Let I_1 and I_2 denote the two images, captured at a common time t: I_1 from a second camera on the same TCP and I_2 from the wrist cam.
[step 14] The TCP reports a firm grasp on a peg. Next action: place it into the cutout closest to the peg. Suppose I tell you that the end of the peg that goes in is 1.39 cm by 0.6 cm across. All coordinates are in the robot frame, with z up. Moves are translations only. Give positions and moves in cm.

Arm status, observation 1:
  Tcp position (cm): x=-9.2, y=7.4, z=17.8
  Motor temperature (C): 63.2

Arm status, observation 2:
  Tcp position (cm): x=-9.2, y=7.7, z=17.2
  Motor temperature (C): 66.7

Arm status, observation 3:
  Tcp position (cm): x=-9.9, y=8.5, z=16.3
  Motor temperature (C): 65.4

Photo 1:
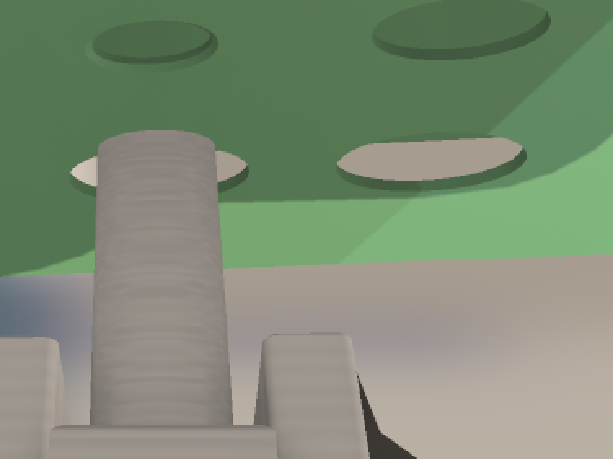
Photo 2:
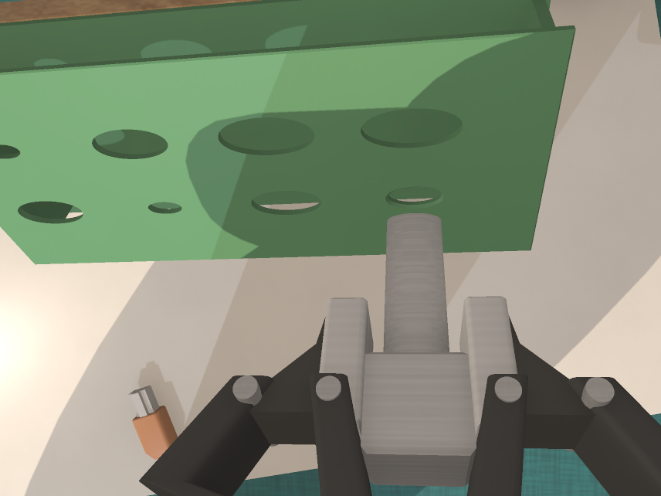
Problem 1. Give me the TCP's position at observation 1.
x=-9.2, y=7.4, z=17.8
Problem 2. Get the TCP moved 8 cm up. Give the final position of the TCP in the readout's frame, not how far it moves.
x=-9.9, y=8.5, z=24.3
